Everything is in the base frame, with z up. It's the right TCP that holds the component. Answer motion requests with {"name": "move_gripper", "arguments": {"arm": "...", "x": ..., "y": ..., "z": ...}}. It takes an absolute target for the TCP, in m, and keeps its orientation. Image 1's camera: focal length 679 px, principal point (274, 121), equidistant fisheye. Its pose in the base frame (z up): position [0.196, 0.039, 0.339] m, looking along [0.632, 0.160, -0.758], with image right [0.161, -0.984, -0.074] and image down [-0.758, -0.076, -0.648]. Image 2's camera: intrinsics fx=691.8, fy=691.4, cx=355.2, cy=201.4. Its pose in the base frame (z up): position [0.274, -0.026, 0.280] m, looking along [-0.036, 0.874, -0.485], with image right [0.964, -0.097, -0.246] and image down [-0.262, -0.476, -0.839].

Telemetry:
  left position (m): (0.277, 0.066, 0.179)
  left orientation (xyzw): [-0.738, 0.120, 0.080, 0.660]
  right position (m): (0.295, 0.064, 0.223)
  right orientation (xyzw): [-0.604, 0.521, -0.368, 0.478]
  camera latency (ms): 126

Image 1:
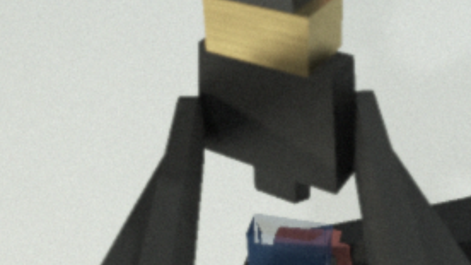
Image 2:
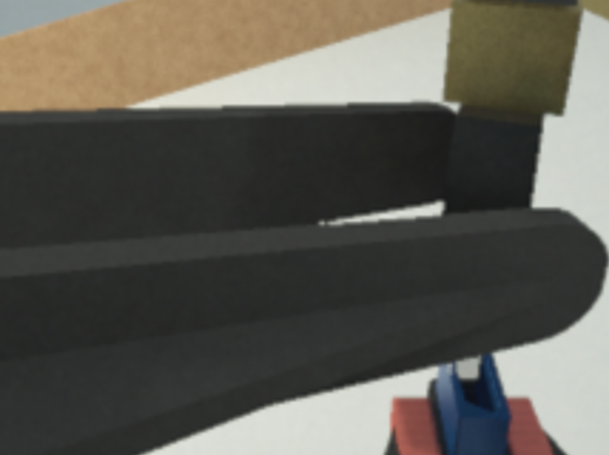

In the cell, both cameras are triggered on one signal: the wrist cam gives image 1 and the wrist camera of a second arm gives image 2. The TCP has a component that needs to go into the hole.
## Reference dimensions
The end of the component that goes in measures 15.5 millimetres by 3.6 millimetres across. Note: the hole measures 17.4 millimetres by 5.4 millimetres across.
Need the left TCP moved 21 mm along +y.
{"name": "move_gripper", "arguments": {"arm": "left", "x": 0.277, "y": 0.087, "z": 0.179}}
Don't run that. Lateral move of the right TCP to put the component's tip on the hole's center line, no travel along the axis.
{"name": "move_gripper", "arguments": {"arm": "right", "x": 0.295, "y": 0.062, "z": 0.223}}
